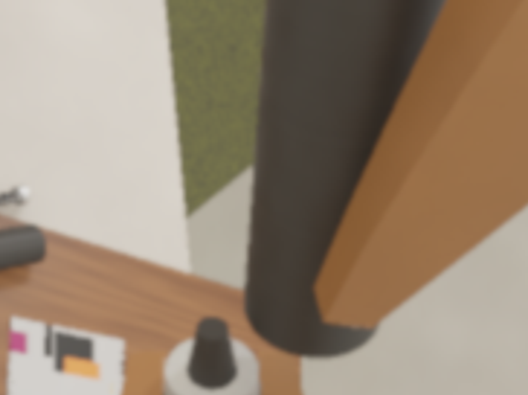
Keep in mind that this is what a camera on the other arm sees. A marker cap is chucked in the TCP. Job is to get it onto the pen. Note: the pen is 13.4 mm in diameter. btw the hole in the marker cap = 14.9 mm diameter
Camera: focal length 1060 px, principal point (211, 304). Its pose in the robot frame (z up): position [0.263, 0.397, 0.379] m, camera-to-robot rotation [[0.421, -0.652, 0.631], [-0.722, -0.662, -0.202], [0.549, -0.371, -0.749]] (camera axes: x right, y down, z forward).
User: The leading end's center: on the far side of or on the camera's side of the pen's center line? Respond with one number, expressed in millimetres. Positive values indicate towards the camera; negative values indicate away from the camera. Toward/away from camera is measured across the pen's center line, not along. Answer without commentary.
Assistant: -3.8

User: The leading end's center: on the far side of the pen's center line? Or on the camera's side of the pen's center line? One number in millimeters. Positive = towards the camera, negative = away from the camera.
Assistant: -3.8

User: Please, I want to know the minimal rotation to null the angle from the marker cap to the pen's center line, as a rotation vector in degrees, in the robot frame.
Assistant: [-1, -1, 0]

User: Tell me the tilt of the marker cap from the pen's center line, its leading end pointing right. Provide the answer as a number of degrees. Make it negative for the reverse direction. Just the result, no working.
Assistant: -1

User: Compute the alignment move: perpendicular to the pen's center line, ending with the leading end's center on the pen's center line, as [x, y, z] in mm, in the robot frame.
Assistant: [-7.9, 8.1, -6.1]

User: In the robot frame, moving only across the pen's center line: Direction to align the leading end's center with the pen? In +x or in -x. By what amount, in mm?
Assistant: 7.9 mm -x

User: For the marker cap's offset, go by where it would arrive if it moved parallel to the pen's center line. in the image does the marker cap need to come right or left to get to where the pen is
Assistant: left

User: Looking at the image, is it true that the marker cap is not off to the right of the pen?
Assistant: No

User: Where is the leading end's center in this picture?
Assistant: (312, 308)

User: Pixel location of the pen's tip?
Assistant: (212, 327)

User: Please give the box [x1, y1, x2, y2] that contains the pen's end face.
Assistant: [196, 316, 228, 339]

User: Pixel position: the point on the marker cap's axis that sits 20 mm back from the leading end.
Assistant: (329, 184)

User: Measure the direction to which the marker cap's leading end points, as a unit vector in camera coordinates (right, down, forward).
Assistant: [-0.03, 0.70, 0.72]

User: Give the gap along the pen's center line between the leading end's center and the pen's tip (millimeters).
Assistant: 0.6

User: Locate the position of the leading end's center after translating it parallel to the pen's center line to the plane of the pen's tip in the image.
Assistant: (311, 311)

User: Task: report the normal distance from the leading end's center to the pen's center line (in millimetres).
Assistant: 12.9
